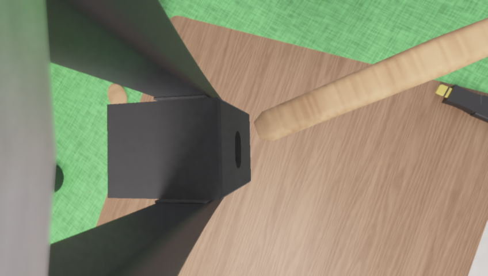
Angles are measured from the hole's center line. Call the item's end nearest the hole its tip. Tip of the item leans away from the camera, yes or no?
Yes
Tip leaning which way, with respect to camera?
Away from the camera.
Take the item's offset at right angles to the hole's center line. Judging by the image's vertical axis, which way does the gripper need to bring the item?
Down
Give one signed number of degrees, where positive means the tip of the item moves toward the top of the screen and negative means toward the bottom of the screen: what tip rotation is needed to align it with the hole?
19
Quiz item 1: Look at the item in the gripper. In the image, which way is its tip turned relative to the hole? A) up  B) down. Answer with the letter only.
B
